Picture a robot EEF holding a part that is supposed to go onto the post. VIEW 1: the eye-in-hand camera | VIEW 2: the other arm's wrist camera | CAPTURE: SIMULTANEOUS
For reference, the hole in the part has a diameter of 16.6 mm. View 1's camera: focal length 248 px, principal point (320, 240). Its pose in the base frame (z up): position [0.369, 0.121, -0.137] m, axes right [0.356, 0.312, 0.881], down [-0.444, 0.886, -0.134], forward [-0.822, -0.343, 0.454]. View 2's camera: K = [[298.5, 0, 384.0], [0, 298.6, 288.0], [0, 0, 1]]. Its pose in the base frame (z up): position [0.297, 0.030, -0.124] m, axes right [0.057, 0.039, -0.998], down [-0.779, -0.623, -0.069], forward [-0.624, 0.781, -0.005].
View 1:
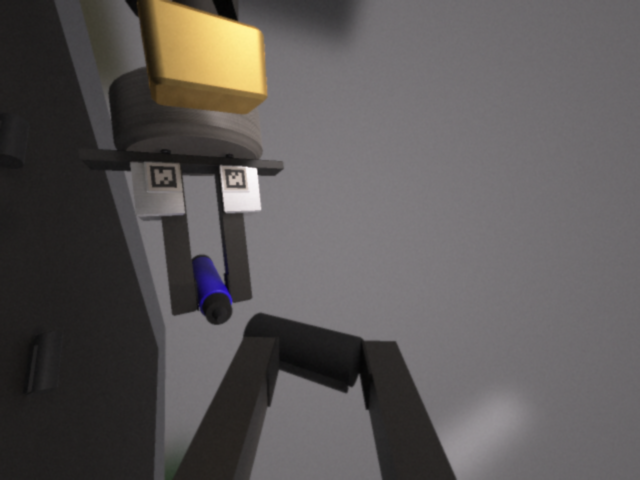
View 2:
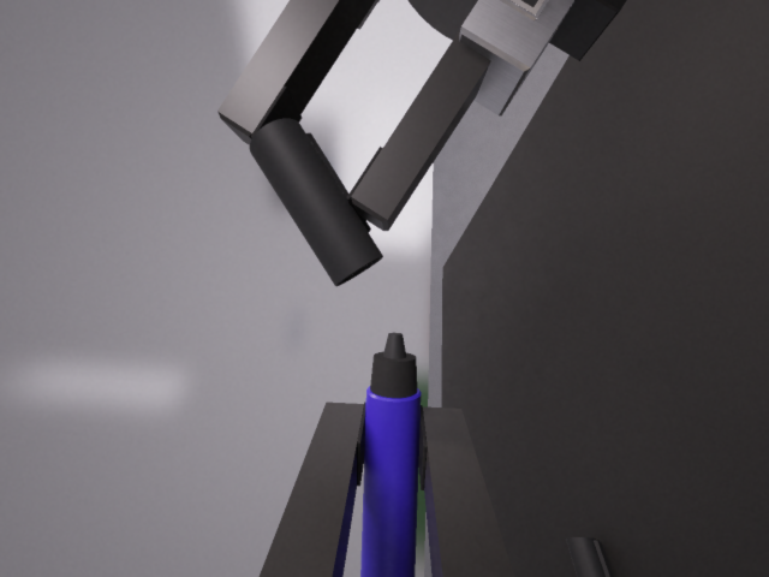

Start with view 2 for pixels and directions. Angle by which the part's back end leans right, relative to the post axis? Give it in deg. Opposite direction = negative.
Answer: -34
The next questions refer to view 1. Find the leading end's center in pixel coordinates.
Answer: (255, 332)
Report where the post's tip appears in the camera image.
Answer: (221, 319)
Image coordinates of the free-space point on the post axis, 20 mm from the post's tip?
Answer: (229, 339)
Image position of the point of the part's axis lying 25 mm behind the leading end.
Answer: (300, 345)
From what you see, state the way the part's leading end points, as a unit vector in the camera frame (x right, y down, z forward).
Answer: [-0.90, -0.07, 0.43]
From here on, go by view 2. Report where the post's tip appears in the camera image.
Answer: (395, 333)
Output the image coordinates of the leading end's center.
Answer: (359, 271)
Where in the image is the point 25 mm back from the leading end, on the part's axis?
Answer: (318, 207)
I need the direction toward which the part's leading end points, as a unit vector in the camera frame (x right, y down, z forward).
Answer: [0.53, 0.84, 0.02]
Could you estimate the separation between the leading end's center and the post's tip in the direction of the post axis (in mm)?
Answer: 19.8
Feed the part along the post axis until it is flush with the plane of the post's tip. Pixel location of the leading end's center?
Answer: (358, 332)
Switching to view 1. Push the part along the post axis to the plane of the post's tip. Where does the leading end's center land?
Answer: (245, 313)
